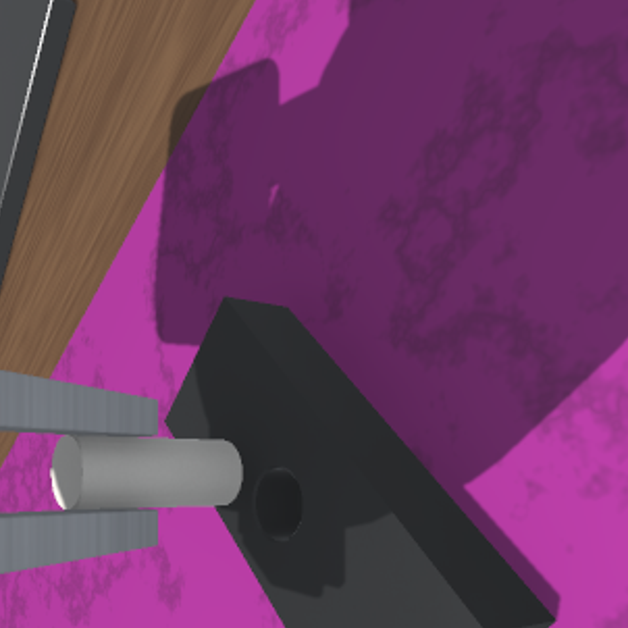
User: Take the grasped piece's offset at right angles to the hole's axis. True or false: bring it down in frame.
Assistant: True

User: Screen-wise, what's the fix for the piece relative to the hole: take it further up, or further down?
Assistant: Take it further down on the screen.

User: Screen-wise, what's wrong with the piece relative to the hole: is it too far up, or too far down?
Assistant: It's too far up on the screen.

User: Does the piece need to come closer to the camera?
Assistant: Yes.

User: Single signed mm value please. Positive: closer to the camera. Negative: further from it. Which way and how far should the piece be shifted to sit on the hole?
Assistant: 14.9
